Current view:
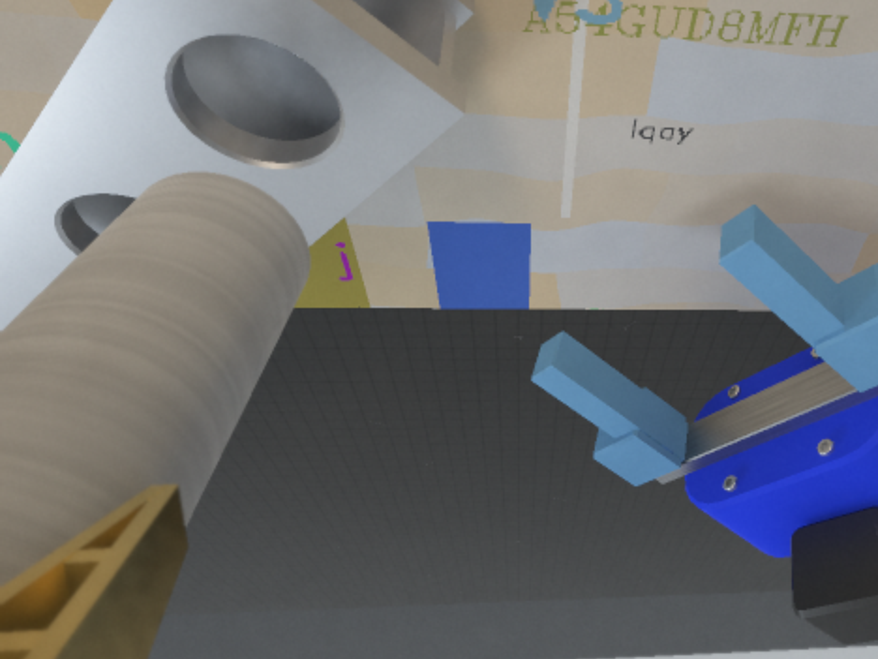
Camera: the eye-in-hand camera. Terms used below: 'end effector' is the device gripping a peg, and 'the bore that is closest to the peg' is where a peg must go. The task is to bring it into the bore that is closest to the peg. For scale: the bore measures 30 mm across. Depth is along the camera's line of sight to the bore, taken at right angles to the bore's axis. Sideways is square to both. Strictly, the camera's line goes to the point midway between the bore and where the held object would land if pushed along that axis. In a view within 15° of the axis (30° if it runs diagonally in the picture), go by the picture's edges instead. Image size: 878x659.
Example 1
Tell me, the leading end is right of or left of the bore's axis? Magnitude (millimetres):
Right, 2.1 mm
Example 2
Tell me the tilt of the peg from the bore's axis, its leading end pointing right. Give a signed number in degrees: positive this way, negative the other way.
9
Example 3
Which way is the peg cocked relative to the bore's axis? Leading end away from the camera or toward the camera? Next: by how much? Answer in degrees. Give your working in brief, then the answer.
If it were straight, the peg would be seen about 53° from end-on
It's seen about 38° from end-on
Its back end leans 53 - 38 = 15° toward the camera, so its leading end points away from the camera
Answer: Away, 15°
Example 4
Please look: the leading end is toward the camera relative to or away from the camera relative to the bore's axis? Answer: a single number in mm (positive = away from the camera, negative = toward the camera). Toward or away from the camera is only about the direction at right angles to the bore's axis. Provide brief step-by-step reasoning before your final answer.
Leading end at (222, 249), bore at (258, 108)
Gap along the axis ≈ 28.8 mm
Pushed straight in, it lands at (260, 139)
Its miss has a component of 28.6 px away from the camera
Scale that way ≈ 3.67 px/mm
Offset = 28.6 / 3.67 = 7.8 mm
Answer: 7.8
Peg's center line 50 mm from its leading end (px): (65, 468)
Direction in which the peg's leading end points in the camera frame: [-0.07, -0.57, 0.82]
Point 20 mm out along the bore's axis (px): (231, 181)
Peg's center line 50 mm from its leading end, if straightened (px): (124, 534)
